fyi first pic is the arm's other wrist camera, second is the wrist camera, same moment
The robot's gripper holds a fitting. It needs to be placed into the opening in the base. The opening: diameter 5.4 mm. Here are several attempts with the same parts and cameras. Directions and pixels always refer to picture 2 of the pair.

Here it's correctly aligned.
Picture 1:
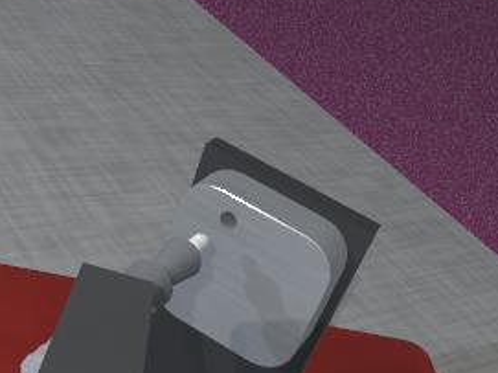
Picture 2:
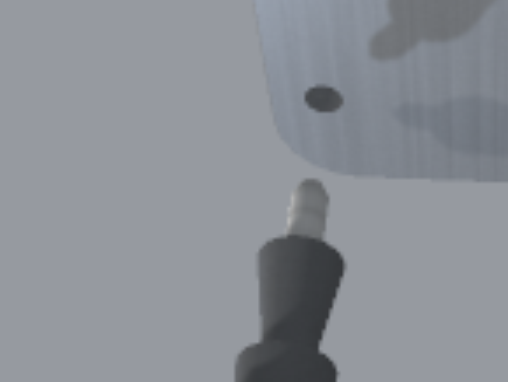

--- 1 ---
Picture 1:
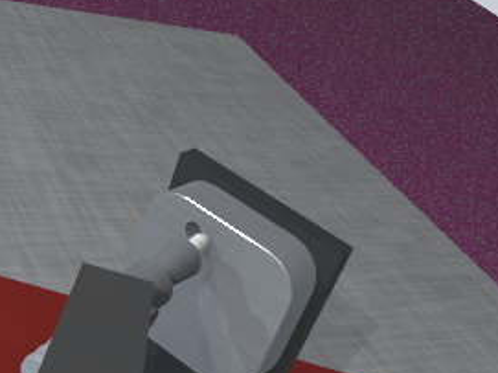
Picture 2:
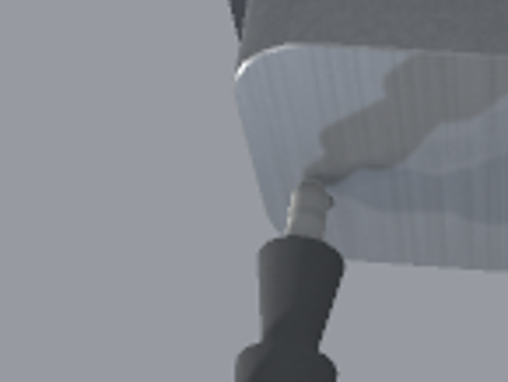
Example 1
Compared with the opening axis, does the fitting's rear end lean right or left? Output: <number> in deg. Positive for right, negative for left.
1
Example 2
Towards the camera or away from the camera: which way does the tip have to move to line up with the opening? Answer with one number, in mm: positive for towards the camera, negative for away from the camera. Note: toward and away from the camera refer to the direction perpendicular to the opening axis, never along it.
-4
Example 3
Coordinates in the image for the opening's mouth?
(315,200)
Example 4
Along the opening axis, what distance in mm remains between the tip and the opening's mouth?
0 mm
